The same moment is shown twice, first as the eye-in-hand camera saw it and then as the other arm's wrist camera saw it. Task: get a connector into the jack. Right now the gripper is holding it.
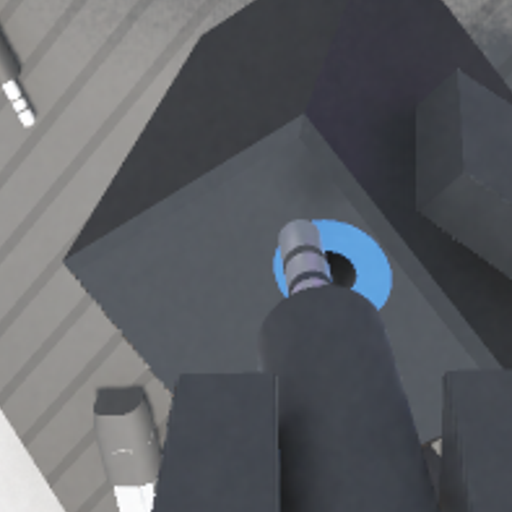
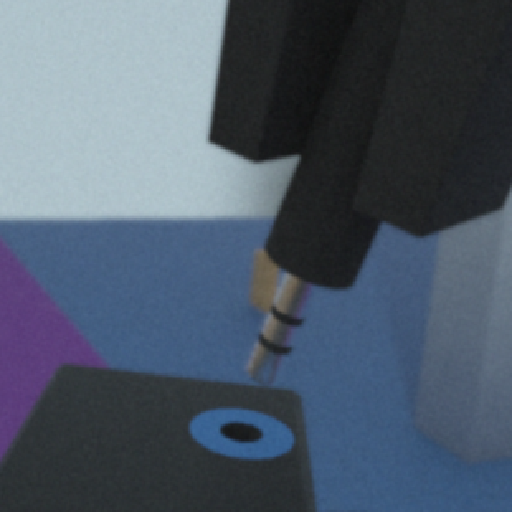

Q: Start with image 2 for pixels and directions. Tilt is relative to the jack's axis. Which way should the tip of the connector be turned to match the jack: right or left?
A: Right
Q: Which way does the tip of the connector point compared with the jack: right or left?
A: Left
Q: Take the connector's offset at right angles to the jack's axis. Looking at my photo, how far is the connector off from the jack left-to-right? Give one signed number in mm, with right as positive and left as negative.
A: +2 mm
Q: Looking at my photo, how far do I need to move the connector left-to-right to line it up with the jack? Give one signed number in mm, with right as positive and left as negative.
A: -2 mm
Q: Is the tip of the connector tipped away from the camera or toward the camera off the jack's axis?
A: Away
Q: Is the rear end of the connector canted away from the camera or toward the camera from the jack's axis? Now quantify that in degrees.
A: Toward, 9°
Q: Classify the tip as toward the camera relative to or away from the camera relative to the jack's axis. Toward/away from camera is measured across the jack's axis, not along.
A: Away
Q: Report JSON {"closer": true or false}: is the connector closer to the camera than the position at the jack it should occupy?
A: {"closer": false}
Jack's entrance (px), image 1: [332, 272]
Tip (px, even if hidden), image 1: [298, 235]
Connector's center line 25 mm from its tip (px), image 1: [346, 455]
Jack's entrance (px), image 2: [241, 432]
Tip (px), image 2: [260, 377]
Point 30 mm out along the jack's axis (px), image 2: [260, 132]
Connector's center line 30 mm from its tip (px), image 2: [371, 116]
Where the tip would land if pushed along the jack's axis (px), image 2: [258, 408]
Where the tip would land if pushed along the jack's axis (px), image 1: [306, 211]
